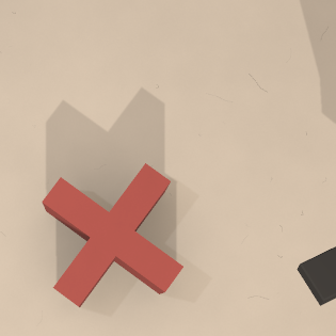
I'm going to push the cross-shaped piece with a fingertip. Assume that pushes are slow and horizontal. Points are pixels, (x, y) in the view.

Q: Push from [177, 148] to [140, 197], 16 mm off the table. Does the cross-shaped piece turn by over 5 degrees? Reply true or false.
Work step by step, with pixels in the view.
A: In the view, it goes mostly down.
The center of mass is at [111, 237].
The push's line passes through the center of mass.
Pushing down, through the center of mass, slides it with almost no turn.
Answer: false
